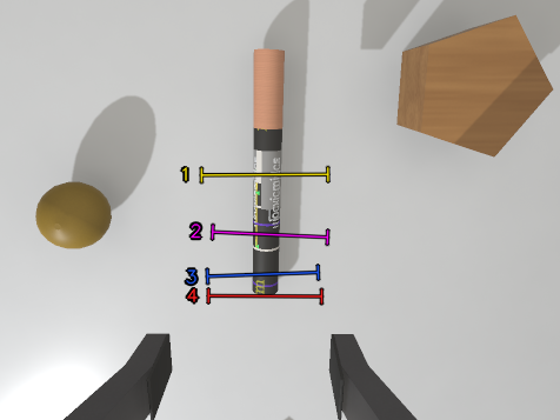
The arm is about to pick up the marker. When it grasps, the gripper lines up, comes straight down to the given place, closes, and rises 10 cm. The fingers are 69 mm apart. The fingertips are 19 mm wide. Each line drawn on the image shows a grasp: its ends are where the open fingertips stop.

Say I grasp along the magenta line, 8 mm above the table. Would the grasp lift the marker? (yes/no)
yes
